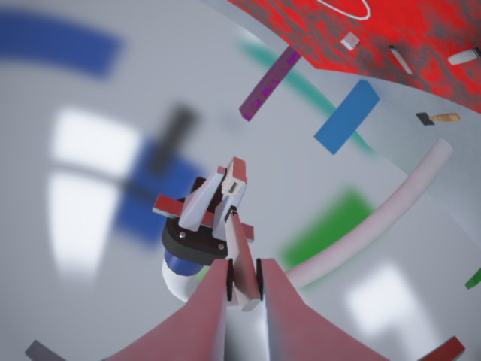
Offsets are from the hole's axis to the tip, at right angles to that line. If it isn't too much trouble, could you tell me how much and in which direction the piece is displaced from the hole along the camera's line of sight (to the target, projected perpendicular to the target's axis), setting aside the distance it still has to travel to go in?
8.6 mm toward the camera
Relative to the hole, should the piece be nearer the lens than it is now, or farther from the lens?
Farther
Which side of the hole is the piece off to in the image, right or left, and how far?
Left, 1.2 mm
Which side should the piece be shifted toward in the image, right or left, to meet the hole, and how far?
Right, 1.2 mm
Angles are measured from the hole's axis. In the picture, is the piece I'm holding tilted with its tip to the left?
Yes
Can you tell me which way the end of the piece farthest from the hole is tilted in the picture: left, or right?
Right
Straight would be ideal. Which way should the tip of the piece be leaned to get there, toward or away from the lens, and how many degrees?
Toward the lens, 12°
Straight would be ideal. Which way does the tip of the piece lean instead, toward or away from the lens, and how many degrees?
Away from the lens, 12°
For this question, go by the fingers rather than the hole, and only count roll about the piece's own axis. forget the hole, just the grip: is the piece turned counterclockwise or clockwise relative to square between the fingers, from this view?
clockwise
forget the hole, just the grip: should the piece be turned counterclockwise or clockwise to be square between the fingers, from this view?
counterclockwise
